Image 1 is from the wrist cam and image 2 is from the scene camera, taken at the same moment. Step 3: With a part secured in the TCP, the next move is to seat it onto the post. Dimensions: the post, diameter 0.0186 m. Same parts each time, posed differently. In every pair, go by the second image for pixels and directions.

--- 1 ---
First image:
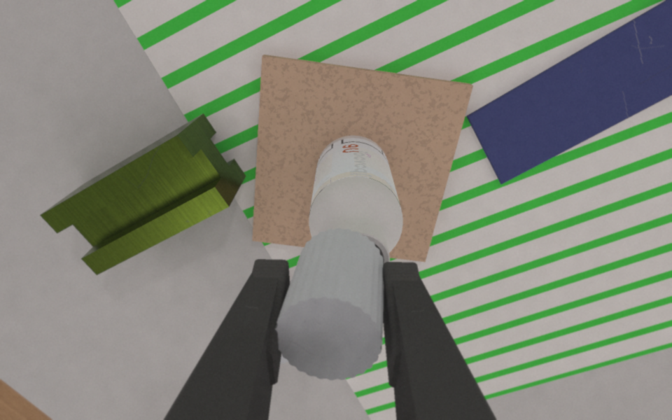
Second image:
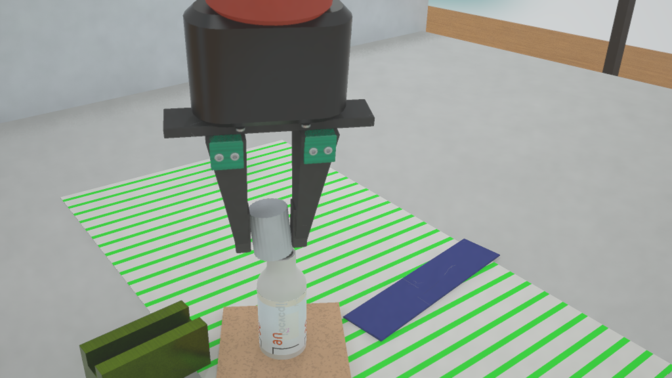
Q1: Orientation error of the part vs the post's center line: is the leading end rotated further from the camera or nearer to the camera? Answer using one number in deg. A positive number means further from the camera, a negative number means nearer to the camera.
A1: 1
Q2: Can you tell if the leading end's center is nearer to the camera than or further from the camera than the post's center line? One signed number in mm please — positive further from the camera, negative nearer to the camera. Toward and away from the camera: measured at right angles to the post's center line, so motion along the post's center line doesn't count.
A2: -0.7
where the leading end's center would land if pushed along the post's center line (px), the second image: (273, 253)
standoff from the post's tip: 2.1 mm

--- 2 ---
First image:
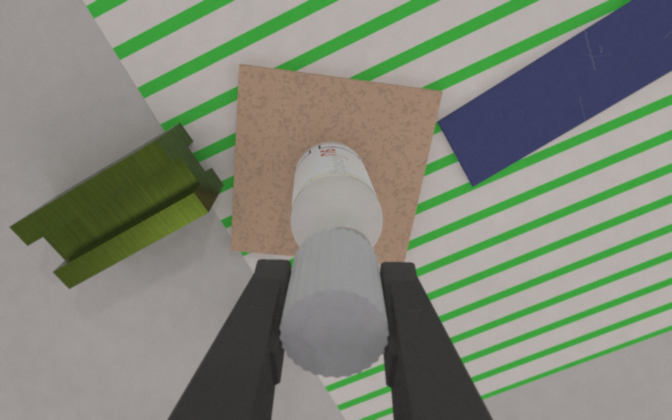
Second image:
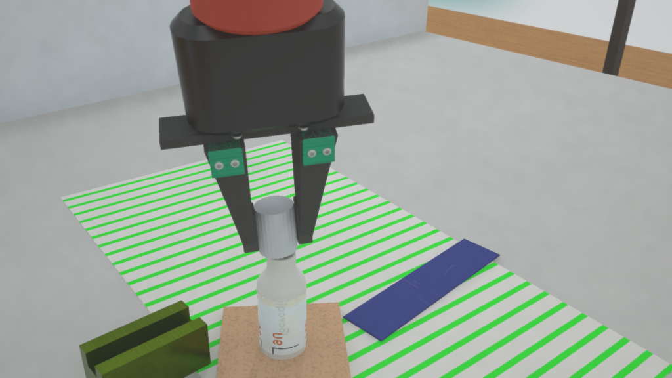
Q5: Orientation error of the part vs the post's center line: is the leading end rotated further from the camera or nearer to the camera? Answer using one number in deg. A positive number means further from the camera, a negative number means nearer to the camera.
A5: 0
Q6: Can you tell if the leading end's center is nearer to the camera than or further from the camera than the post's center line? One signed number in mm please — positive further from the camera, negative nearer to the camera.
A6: -1.6
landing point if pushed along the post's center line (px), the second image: (278, 253)
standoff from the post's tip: 4.4 mm

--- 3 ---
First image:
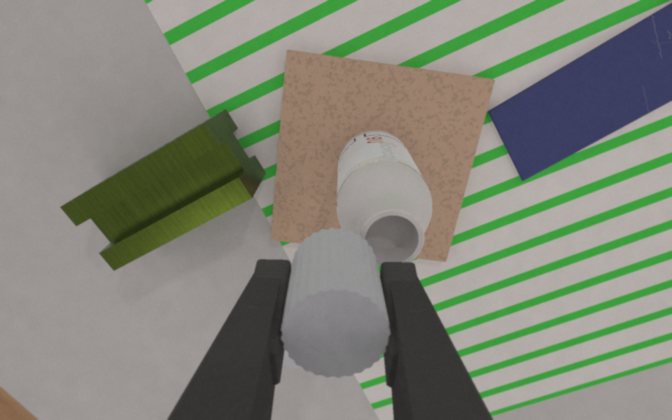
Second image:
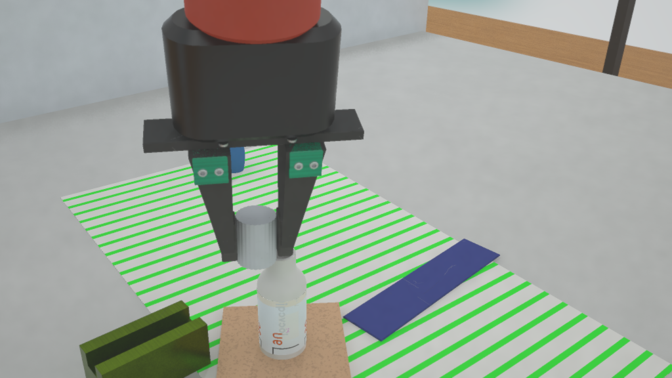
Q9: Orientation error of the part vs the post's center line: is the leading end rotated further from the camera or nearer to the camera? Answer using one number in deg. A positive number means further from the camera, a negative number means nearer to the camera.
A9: 0
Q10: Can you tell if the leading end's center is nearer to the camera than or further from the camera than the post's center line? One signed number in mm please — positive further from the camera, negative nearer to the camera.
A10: -9.3
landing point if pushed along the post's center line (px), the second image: (256, 261)
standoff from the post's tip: 2.1 mm
